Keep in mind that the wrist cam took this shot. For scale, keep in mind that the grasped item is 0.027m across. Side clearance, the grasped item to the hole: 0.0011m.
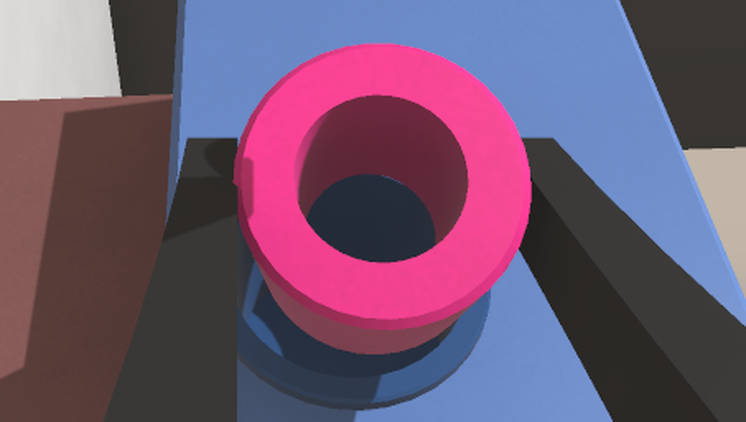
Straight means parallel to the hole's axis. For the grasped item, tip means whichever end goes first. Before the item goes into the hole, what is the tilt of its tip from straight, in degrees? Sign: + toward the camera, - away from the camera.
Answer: -21°
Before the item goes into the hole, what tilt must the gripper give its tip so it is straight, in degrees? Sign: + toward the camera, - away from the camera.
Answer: +21°
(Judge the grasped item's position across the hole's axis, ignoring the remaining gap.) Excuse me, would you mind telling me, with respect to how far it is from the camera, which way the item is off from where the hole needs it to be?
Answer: Too far from the camera
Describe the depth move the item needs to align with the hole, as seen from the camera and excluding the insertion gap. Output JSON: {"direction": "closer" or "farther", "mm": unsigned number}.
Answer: {"direction": "closer", "mm": 1.1}
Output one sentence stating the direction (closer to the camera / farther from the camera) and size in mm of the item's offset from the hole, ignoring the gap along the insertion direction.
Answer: The item is 1.1 mm farther from the camera.
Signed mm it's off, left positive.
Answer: -2.3 mm
